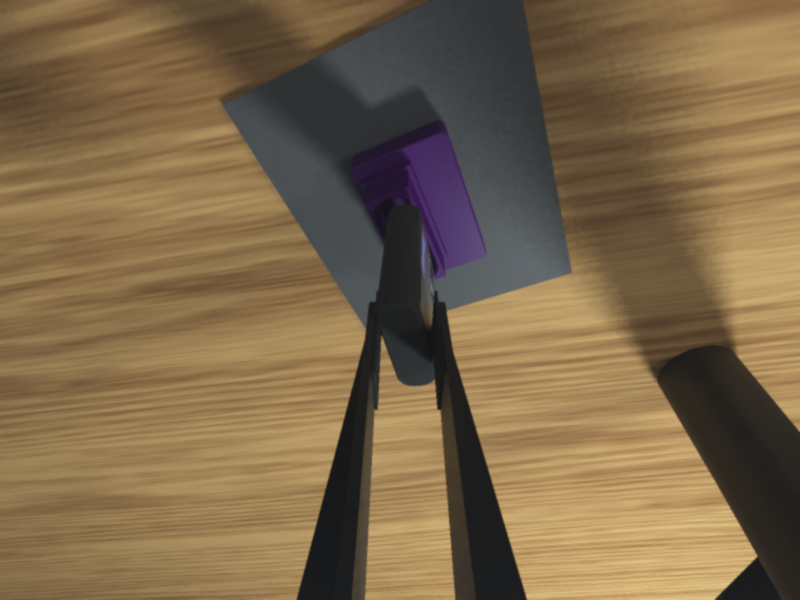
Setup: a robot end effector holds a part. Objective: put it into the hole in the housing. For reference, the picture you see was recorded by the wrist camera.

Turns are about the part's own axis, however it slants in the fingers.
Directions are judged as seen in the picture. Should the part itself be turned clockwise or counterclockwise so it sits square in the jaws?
Clockwise
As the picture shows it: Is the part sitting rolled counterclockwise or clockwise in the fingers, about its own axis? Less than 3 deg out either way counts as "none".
Counterclockwise
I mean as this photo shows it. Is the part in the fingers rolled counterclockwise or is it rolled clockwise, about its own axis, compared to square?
Counterclockwise
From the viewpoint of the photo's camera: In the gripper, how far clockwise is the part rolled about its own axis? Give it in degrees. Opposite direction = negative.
-12.3
